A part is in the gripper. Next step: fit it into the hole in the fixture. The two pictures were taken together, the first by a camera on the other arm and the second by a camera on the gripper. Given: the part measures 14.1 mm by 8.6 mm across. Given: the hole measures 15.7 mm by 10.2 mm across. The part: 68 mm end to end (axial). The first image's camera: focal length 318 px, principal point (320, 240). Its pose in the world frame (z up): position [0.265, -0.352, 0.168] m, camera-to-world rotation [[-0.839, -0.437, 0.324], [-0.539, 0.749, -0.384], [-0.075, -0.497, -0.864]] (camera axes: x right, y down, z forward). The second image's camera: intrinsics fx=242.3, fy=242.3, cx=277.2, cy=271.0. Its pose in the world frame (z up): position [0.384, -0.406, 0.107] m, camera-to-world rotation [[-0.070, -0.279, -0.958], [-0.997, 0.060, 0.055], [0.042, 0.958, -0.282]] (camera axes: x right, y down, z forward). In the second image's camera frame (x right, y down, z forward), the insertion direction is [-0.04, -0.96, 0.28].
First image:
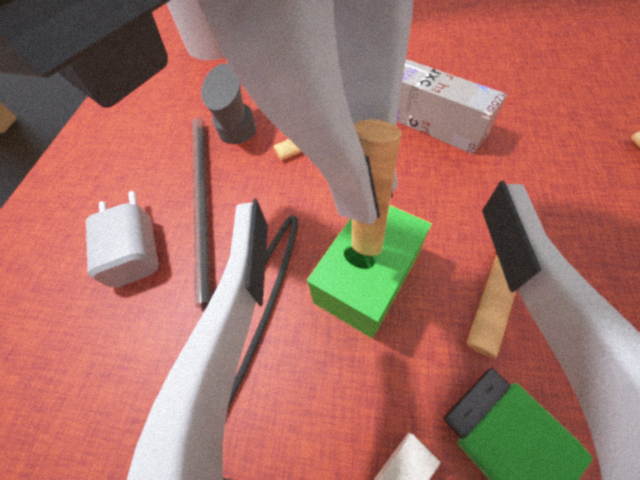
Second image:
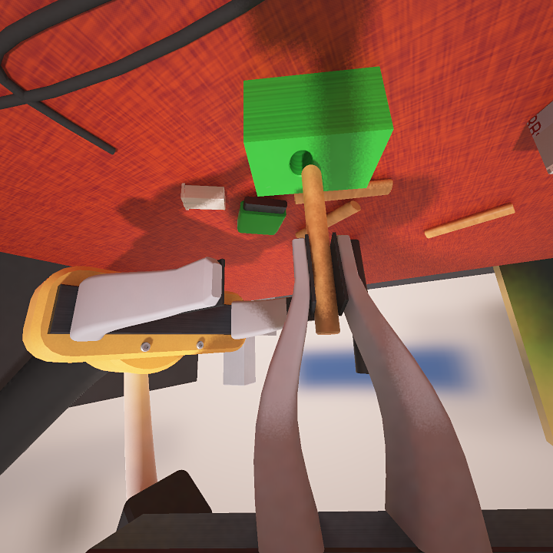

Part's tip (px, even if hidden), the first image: (366, 247)
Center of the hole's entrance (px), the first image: (359, 257)
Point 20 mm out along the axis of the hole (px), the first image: (360, 235)
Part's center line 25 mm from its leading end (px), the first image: (369, 216)
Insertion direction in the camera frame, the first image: [0.08, 0.50, 0.86]
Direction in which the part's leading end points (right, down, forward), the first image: [0.09, 0.51, 0.86]
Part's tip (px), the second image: (311, 174)
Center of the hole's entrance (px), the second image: (301, 164)
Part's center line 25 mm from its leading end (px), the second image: (316, 225)
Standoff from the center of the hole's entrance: 5 mm
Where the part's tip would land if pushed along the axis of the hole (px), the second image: (310, 166)
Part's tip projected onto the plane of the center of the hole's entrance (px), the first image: (366, 251)
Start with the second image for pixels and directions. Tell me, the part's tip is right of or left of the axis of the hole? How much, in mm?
4 mm right
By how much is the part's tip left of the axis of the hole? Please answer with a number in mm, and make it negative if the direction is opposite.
-4
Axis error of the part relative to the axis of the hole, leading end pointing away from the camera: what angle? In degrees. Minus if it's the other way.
1
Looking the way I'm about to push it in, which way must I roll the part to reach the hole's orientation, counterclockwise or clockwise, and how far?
Clockwise, 12°.
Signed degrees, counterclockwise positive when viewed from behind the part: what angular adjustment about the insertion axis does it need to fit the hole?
-12
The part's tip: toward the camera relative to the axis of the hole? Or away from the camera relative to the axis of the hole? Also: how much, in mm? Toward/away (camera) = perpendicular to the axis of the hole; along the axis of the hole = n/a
2 mm away
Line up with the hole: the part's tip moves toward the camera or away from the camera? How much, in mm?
2 mm toward
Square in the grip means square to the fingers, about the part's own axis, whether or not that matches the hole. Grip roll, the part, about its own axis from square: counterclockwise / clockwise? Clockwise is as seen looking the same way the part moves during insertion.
Counterclockwise
